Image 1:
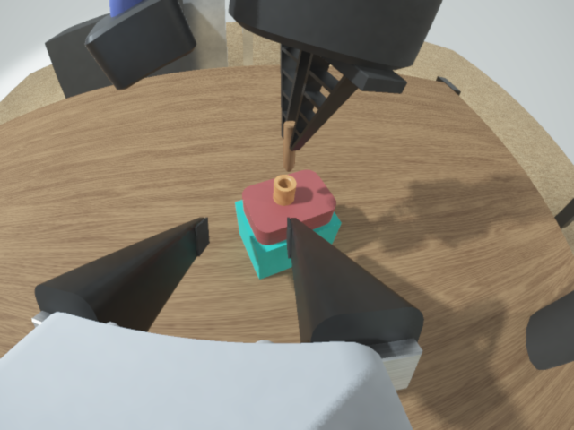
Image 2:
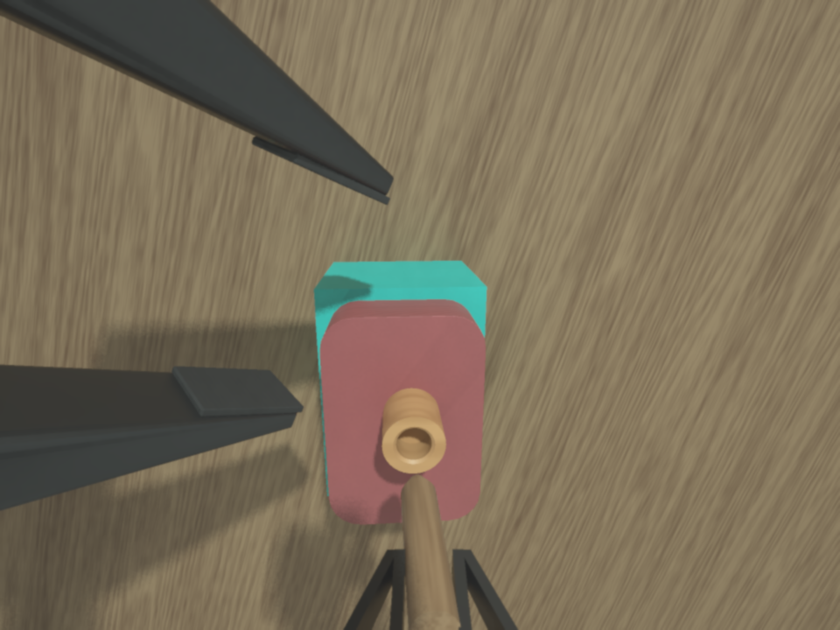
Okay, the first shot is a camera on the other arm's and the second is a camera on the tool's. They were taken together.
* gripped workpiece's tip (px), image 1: (288, 170)
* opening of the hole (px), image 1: (285, 182)
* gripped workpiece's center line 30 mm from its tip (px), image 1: (290, 133)
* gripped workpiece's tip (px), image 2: (416, 481)
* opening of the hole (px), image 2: (414, 445)
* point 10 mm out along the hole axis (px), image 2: (416, 470)
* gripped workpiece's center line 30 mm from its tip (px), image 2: (430, 595)
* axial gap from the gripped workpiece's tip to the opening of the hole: 11.5 mm
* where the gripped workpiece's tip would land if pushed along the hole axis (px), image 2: (414, 452)
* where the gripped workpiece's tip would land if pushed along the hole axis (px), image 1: (287, 182)
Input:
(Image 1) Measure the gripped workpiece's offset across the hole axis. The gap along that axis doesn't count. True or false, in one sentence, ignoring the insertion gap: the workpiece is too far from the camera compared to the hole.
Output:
True, it is too far from the camera.
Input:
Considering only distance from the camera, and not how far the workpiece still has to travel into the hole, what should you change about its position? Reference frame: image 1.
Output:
Move it closer to the camera
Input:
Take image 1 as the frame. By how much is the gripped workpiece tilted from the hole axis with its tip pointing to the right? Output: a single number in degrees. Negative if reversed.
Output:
2
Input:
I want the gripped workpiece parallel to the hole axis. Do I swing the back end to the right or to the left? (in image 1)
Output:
right
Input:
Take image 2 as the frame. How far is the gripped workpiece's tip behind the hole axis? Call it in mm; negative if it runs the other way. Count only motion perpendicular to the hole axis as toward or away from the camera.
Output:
1.8
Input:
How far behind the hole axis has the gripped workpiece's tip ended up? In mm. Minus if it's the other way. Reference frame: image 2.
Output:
1.8
